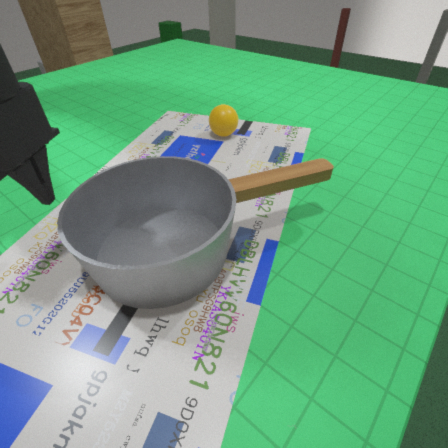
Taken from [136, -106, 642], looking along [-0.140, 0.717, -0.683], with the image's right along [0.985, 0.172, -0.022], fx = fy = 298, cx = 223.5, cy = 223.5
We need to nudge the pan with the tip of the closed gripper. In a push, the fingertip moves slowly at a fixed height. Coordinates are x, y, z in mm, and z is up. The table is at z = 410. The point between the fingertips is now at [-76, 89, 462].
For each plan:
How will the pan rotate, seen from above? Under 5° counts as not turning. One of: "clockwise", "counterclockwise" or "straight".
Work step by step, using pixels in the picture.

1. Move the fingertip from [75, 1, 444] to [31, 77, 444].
Center of mass: [164, 232]
Path: [173, 312] to [152, 234]
Looking along the push, its line passes 11 mm left of the center of mass.
Pushing on the left turns it clockwise.
Answer: clockwise
